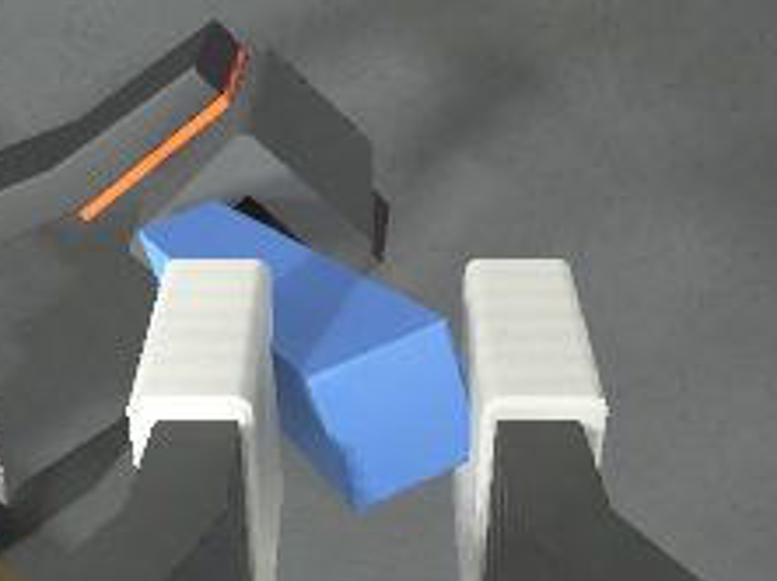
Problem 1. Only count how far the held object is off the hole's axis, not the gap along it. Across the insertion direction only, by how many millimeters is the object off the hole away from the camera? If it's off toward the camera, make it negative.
-2 mm
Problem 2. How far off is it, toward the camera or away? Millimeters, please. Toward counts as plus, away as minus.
+2 mm
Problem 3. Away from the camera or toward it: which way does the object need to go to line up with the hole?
away
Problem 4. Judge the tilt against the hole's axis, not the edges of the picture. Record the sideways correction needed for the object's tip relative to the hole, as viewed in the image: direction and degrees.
Right, 13°
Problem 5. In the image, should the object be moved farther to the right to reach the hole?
Yes
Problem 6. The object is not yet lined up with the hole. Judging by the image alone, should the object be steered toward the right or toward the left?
Toward the right
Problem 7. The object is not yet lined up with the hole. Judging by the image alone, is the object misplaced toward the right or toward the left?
Toward the left
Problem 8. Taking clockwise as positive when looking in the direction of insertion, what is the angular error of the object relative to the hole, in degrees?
29°
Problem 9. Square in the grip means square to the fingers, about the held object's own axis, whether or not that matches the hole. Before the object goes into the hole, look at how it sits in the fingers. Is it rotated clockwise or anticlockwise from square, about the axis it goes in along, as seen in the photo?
It's rotated anticlockwise from square.
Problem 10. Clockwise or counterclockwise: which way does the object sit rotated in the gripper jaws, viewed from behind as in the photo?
Counterclockwise
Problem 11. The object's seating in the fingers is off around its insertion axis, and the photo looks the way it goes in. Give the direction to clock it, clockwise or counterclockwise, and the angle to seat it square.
clockwise, 19°
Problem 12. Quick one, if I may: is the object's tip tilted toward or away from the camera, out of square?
Away
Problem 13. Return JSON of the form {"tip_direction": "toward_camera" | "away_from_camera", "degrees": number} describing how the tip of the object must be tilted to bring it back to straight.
{"tip_direction": "toward_camera", "degrees": 24}
